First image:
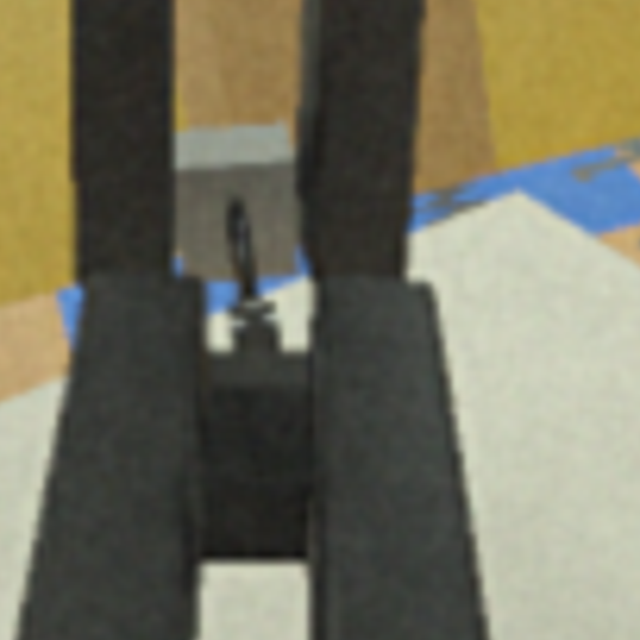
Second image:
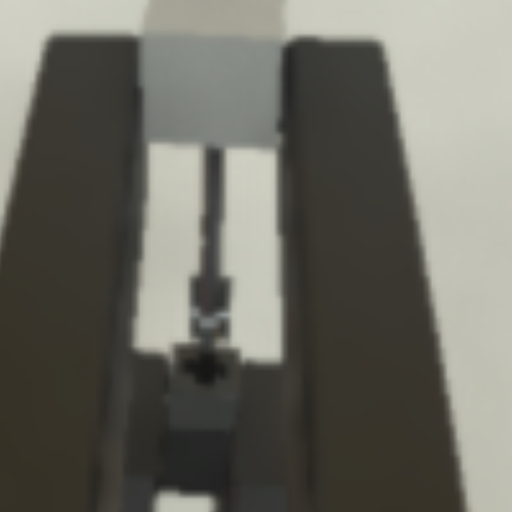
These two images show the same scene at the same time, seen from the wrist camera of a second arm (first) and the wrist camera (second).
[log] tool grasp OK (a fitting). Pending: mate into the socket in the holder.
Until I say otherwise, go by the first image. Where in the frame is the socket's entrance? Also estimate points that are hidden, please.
[258, 385]

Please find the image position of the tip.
[257, 347]

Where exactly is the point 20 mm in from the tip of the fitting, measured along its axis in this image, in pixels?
[244, 272]

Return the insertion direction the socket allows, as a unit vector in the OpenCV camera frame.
[-0.04, 0.54, -0.84]

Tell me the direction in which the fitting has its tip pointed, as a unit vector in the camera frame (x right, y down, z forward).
[0.04, 0.46, -0.89]

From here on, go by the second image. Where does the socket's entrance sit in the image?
[205, 368]

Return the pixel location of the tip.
[209, 335]

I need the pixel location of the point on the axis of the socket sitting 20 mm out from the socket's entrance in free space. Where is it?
[221, 263]

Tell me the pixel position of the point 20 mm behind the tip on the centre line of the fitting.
[212, 214]

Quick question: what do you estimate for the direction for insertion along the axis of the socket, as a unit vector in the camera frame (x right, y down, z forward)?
[-0.04, 0.79, 0.61]

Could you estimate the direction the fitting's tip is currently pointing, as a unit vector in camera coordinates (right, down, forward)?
[0.03, 0.85, 0.52]

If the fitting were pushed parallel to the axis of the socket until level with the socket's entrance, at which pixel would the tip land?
[204, 369]

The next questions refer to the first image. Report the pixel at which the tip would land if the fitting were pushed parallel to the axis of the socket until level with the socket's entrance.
[256, 382]

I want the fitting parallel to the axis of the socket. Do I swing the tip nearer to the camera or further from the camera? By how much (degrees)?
Further, 5°

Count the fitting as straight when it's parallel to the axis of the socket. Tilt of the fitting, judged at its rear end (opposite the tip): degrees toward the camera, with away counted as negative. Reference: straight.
-5°

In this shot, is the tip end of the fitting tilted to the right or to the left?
It's tilted to the right.

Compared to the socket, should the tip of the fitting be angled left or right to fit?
Left.

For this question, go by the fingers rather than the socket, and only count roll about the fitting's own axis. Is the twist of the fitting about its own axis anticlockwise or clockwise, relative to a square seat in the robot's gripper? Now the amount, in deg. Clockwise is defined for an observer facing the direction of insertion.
Hard to tell from this view: somewhere between 25° clockwise and 8° anticlockwise. I'd look again from closer, or from another side.

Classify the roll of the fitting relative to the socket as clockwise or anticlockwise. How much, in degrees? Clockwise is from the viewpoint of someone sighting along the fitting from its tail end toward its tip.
Can't tell exactly from this view: probably between 16° clockwise and 18° anticlockwise. I'd look again from closer, or from another side.
